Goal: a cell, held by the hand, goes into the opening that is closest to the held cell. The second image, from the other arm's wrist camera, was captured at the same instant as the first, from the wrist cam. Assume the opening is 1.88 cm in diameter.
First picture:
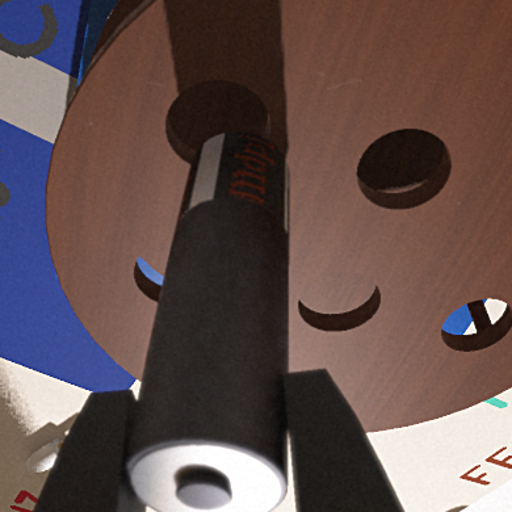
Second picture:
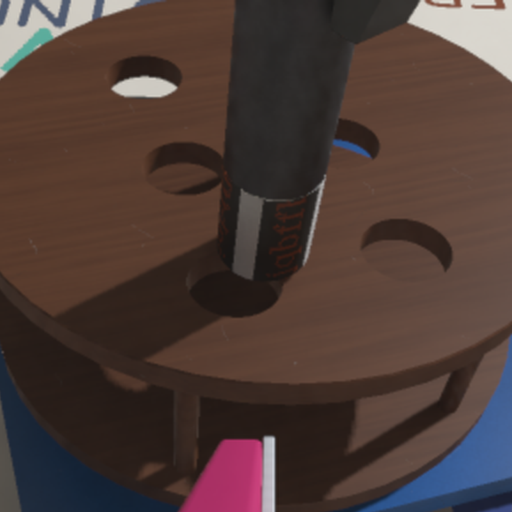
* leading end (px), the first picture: (239, 174)
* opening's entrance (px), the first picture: (217, 127)
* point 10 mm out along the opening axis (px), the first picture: (216, 157)
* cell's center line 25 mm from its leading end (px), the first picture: (229, 260)
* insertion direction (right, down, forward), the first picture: [-0.08, -0.67, 0.73]
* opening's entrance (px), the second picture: (234, 282)
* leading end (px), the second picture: (262, 247)
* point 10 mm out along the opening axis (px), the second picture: (238, 243)
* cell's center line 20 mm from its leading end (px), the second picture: (274, 168)
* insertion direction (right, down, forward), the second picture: [-0.02, 0.57, 0.82]
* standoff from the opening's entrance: 0.20 cm
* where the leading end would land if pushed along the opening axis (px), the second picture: (261, 254)
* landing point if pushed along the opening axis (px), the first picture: (239, 168)
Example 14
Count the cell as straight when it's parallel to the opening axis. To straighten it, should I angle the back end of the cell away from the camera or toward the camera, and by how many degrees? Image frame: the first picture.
Away from the camera, 2 degrees
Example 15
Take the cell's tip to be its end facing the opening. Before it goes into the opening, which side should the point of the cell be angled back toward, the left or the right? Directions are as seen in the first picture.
It should be angled back toward the left.
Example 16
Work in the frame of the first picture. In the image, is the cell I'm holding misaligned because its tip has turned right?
Yes
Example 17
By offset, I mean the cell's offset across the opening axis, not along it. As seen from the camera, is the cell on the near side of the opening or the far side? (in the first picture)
far
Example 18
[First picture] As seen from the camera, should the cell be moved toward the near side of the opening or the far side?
near
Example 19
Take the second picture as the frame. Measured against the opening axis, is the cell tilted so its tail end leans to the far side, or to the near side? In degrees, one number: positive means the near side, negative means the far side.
+5
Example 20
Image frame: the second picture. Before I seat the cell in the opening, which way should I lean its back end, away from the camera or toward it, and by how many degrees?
Away from the camera, by 5 degrees.
